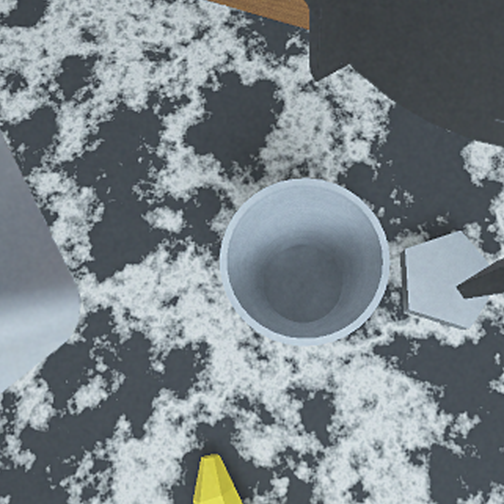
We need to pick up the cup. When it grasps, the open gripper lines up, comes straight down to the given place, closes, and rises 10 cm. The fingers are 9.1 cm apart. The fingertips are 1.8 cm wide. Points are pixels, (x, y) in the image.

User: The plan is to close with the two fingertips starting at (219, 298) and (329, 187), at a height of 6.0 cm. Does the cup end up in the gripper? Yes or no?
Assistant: Yes
